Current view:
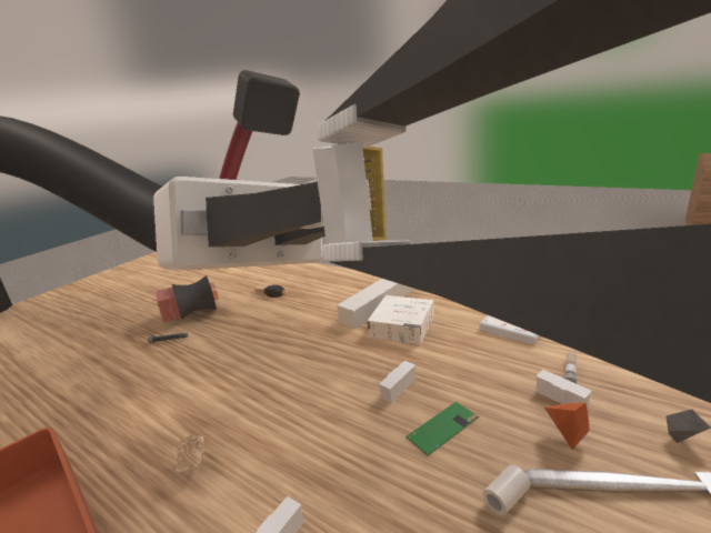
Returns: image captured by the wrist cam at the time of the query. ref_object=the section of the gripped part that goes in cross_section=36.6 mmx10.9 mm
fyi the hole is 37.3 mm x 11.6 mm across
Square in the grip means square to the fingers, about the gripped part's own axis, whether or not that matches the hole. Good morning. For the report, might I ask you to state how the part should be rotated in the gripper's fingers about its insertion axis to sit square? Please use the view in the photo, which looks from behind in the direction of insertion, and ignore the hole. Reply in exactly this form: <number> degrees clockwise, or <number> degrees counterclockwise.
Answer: 13 degrees clockwise
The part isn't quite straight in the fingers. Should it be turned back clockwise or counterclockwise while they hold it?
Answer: It should be turned back clockwise, 13 degrees.
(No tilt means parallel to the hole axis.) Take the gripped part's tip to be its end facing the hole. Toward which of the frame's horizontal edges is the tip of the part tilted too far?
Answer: Toward the top edge
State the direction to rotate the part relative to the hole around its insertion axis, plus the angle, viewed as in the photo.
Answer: clockwise, 13°
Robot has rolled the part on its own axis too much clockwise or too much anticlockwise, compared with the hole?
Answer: anticlockwise
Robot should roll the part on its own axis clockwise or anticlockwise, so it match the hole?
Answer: clockwise
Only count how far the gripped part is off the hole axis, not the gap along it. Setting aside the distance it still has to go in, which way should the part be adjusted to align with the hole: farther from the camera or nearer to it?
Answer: Farther
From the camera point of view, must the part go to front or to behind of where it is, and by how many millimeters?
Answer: To behind, 22.4 mm
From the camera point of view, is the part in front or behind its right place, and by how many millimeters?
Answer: In front, 22.4 mm
